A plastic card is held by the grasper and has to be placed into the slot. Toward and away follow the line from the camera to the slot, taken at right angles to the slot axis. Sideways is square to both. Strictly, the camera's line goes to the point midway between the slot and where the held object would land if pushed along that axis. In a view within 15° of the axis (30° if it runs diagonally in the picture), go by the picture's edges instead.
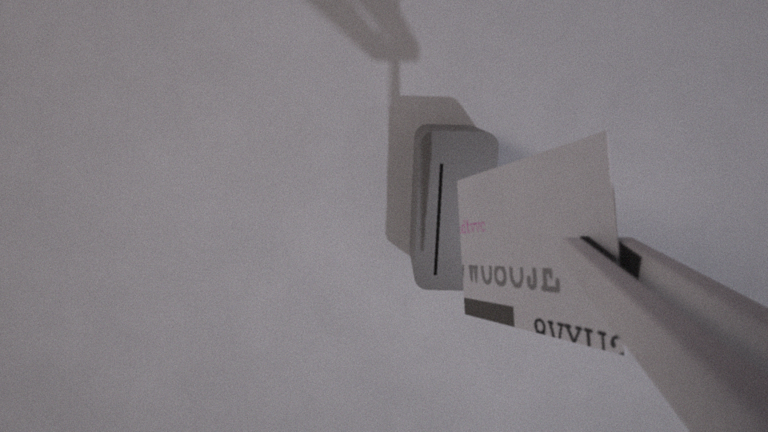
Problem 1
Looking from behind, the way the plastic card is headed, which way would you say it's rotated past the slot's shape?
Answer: Counterclockwise.
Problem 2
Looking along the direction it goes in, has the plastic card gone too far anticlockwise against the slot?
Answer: Yes
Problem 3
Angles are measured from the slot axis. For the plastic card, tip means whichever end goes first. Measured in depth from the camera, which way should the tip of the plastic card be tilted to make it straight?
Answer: Toward the camera
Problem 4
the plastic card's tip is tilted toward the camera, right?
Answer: no
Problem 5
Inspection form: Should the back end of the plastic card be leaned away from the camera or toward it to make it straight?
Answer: The back end should be leaned 10.0° away from the camera.
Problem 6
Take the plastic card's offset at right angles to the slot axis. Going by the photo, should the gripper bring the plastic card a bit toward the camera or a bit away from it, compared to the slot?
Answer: A bit toward the camera, 3.6 mm.
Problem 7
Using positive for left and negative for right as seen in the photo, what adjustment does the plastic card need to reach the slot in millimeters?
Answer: +4.3 mm
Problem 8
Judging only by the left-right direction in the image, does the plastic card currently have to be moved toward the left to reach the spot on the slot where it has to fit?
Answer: Yes
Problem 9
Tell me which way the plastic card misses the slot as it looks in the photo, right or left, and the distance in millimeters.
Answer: Right, 4.3 millimeters
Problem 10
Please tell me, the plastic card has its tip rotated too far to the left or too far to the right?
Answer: Too far to the left.
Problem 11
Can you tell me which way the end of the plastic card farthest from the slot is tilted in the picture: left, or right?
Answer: Right
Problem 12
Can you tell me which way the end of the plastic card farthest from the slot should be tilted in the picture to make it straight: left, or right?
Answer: Left
